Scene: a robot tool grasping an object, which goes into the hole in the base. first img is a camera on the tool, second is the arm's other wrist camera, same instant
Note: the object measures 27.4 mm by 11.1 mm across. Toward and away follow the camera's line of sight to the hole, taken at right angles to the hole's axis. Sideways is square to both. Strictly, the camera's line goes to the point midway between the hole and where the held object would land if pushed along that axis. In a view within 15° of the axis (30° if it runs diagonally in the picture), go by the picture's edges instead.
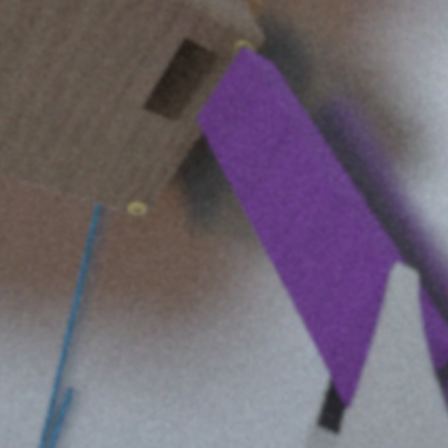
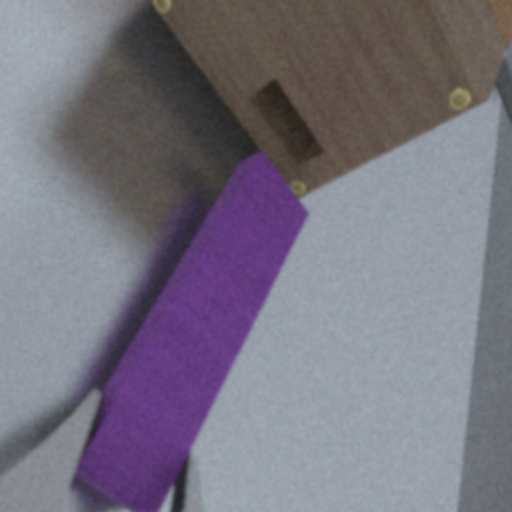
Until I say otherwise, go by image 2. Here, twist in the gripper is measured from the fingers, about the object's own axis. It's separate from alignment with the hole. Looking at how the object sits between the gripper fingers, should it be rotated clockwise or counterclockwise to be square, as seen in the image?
Counterclockwise
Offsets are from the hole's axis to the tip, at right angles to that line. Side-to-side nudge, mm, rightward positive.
-7.3 mm
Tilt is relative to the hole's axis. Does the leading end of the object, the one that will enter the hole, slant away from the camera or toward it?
toward
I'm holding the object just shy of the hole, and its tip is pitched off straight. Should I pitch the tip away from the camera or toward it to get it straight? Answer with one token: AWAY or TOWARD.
AWAY
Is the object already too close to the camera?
No
